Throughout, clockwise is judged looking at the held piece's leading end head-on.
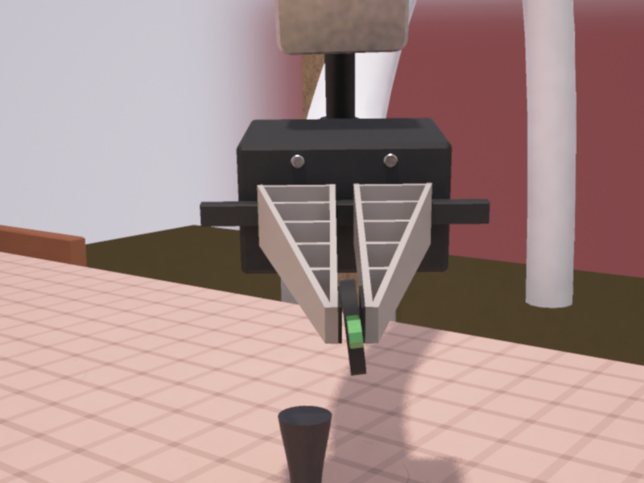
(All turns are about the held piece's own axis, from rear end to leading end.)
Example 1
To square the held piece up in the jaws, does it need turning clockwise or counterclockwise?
clockwise

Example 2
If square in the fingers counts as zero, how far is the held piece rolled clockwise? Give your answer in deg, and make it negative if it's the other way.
-7
